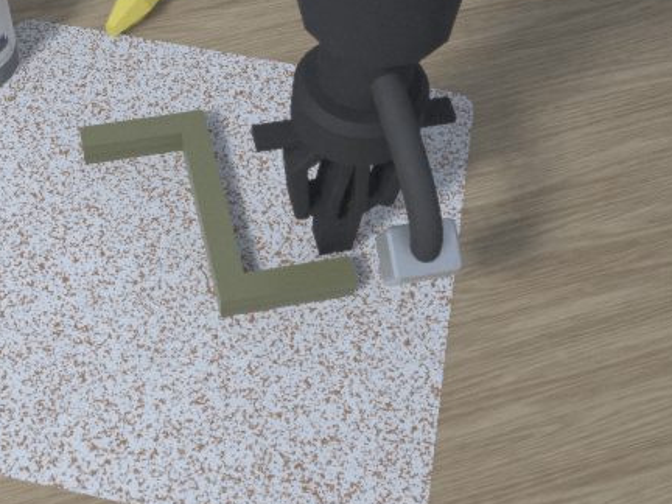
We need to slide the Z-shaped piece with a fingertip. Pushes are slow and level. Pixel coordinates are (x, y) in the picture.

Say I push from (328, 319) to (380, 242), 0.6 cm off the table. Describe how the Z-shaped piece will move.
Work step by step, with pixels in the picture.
In the picture, it goes mostly up.
The center of mass is at (211, 208).
The push's line passes right of the center of mass.
Pushing up, right of the center of mass, turns it counterclockwise.
Answer: It slides, and turns counterclockwise by about 20° (seen from above).
